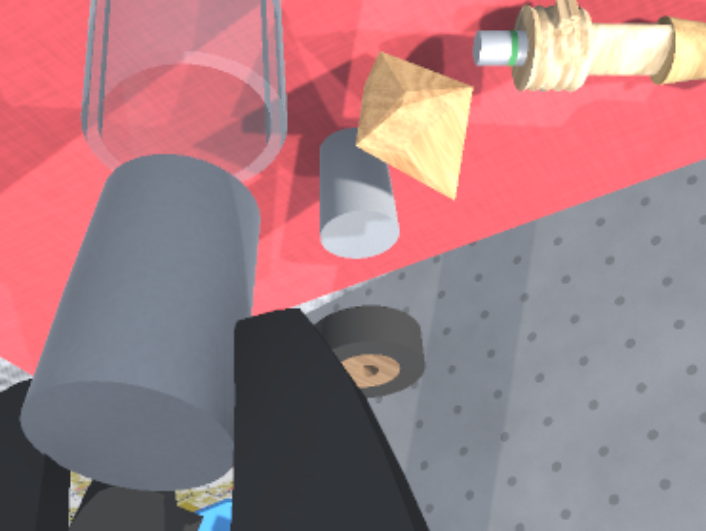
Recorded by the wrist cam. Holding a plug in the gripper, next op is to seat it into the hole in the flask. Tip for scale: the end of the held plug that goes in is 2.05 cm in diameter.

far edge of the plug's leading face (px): x=180, y=260
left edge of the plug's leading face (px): x=102, y=199
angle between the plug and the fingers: 9.2 deg
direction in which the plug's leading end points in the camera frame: [0.12, -0.81, 0.57]
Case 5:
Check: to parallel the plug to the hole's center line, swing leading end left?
yes
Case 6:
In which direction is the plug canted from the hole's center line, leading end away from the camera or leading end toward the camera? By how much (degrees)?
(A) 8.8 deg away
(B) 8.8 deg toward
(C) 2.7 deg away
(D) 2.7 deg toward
C
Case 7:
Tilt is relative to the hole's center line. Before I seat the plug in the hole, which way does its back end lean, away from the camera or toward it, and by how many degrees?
Toward the camera, by 2.7 degrees.
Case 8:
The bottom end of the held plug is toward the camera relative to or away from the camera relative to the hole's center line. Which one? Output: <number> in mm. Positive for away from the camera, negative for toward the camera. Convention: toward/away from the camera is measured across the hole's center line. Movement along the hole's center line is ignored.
0.1
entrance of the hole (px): x=185, y=127
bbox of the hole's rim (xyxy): [97, 63, 271, 183]
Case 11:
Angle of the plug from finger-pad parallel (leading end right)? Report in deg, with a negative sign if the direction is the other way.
6.7
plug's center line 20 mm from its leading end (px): x=148, y=352
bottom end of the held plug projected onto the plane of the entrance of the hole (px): x=182, y=128
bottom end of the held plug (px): x=181, y=211
